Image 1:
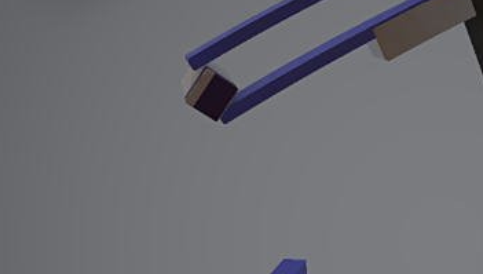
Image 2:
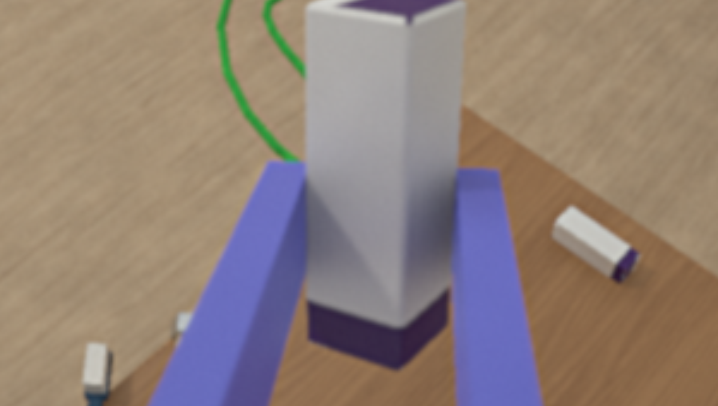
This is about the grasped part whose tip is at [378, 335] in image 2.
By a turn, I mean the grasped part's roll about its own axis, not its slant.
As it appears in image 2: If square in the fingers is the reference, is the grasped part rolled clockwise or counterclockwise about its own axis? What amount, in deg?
Clockwise, 27.1 deg
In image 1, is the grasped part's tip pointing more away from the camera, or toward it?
Toward
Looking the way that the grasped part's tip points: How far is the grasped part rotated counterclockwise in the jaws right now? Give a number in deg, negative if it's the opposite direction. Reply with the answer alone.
-27.1
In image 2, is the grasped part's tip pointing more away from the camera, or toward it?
Away
